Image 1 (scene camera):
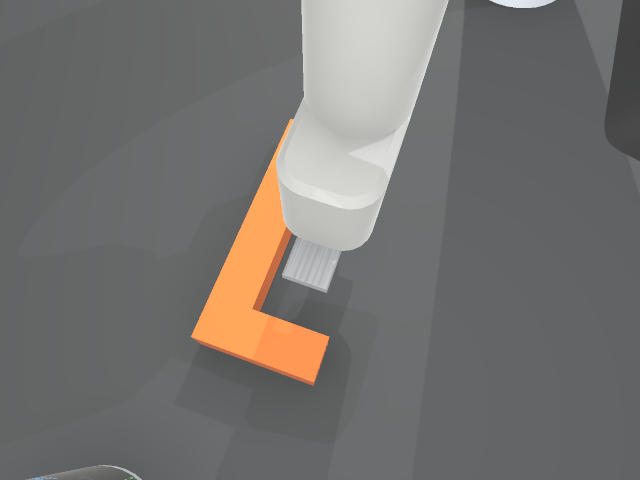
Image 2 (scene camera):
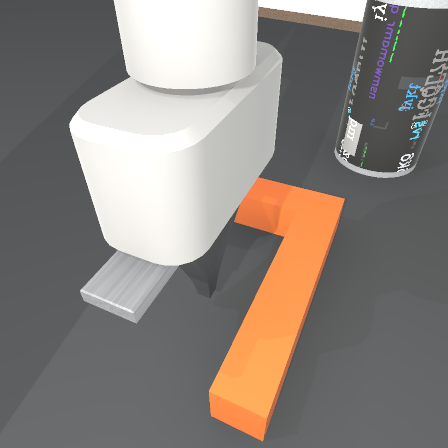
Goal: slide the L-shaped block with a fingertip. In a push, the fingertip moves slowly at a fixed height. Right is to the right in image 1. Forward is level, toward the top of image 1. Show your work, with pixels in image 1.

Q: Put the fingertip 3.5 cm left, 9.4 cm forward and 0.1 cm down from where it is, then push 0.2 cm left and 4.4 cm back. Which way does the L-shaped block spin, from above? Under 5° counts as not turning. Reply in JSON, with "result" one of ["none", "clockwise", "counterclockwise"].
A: Center of mass: [270, 256]
Path: [286, 96] to [281, 152]
The line of the push goes through the center of mass.
That leaves almost no lever to turn it.
Answer: {"result": "none"}
